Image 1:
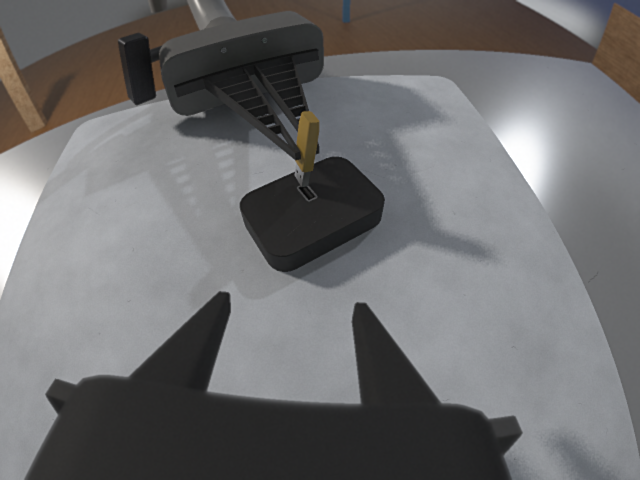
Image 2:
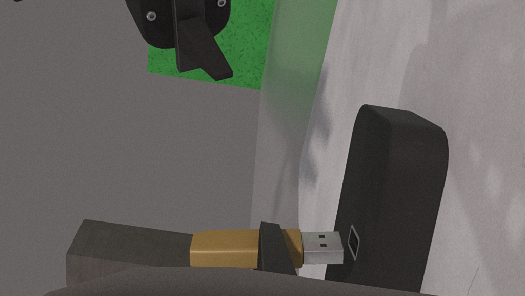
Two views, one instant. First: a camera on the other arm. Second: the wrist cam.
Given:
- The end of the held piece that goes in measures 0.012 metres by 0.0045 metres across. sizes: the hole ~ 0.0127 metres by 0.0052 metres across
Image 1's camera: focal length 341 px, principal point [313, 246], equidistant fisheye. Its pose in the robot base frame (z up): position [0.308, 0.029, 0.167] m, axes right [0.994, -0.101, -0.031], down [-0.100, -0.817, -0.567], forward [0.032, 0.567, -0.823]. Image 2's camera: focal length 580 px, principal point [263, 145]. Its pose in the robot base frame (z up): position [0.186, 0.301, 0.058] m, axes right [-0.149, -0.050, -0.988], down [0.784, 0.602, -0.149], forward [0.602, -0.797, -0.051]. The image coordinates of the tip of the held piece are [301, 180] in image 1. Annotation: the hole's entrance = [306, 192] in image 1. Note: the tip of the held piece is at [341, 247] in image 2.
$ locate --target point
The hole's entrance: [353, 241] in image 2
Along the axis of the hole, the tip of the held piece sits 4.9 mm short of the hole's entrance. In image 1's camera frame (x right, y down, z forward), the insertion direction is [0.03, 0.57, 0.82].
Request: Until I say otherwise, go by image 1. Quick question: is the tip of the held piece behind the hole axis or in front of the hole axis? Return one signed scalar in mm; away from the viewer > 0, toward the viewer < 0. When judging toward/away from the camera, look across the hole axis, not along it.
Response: 6
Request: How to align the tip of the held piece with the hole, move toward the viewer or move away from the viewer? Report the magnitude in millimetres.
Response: toward, 6 mm
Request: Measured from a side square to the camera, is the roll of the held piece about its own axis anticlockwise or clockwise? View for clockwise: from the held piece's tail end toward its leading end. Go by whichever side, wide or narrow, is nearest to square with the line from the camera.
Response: anticlockwise
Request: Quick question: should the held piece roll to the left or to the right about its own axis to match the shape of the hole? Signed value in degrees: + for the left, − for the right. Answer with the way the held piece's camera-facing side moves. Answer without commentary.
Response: -8
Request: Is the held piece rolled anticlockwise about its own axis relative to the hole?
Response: no
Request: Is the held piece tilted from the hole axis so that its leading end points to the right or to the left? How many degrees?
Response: left, 9°
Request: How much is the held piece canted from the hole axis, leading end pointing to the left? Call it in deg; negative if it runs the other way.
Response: 9
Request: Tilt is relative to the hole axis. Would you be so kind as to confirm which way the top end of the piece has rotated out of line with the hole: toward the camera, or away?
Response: Away
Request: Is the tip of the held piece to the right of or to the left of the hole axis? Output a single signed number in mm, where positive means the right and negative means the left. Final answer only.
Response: -3
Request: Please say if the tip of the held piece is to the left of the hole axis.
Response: yes
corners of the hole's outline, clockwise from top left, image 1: [298, 187], [305, 184], [316, 196], [308, 200]
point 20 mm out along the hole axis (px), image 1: [305, 167]
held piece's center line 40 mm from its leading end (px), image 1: [309, 124]
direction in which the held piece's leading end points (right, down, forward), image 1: [-0.13, 0.62, 0.77]
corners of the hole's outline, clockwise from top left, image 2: [351, 227], [358, 241], [355, 257], [348, 242]
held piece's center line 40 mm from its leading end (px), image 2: [208, 249]
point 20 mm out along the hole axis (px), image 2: [290, 232]
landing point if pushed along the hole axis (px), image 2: [357, 249]
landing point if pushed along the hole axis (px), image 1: [301, 186]
